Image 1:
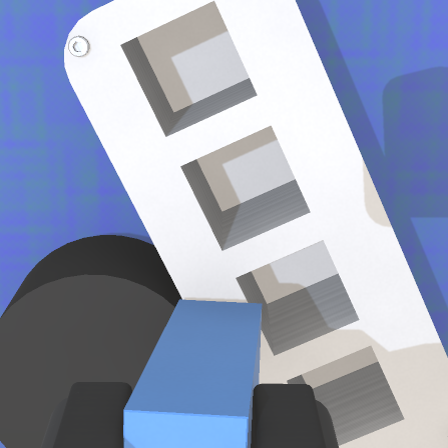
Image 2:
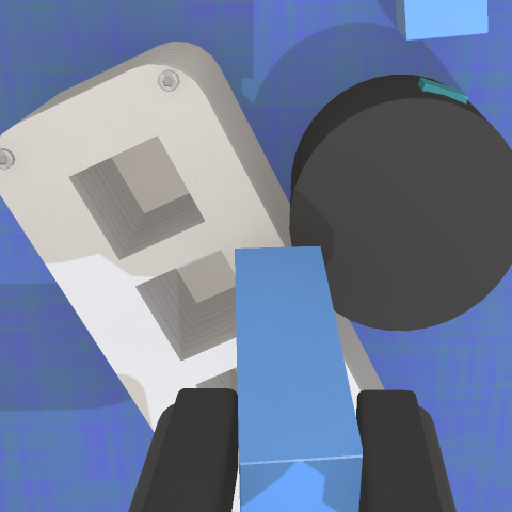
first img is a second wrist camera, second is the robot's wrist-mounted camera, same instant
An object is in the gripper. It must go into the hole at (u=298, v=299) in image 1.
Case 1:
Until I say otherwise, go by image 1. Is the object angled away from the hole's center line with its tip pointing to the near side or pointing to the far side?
Far side
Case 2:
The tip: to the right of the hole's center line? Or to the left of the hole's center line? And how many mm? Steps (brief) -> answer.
Tip at [219, 341], hole at [298, 299]
Gap along the axis ≈ 5.2 mm
Pushed straight in, it lands at [219, 331]
Its miss has a component of 81.6 px left
Scale that way ≈ 4.16 px/mm
Offset = 81.6 / 4.16 = 19.6 mm
So: Left, 19.6 mm
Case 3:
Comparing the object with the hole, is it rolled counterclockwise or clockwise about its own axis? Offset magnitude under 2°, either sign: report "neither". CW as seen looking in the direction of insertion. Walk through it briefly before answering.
Across its tip, its midline runs from [178, 338] to [260, 343]
Matched to the hole, that would run from [182, 356] to [256, 325]
So it's rolled about 26° clockwise
So: Clockwise
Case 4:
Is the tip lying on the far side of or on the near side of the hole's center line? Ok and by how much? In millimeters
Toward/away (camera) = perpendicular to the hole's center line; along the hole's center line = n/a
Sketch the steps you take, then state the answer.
Image 1: tip at [219, 341], hole at [298, 299]
Image 2: tip at [277, 282], hole at [200, 306]
Let g be the gap along the axis, d the offset away from image 1's camera, and s the offset to the right in image 1
s ≈ -19.6 mm
In image 1 it looks 5.6 mm out along the axis: 0.41 g + 0.91 d + 0.11 s = 5.6
In image 2 it looks -9.3 mm out along the axis: 0.46 g - 0.82 d + 0.34 s = -9.3
Solving: g = 5.2 mm, d = 6.2 mm
So: Far side, 6.2 mm
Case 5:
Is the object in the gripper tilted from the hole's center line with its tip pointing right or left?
Right
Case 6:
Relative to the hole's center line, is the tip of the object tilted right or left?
Right
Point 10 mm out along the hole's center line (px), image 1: [302, 316]
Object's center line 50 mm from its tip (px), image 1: [195, 432]
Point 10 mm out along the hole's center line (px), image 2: [194, 326]
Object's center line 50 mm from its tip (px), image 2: [293, 437]
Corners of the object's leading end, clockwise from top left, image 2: [234, 247], [320, 245], [317, 315], [235, 318]
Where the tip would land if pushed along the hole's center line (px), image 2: [278, 273]
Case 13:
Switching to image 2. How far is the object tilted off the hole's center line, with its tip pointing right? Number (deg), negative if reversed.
-6
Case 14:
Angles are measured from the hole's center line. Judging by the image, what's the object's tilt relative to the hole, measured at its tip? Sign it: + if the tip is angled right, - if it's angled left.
-6°
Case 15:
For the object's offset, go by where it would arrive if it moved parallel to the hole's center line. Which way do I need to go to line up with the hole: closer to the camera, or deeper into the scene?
Deeper into the scene.
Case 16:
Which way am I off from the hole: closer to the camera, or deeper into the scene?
Closer to the camera.
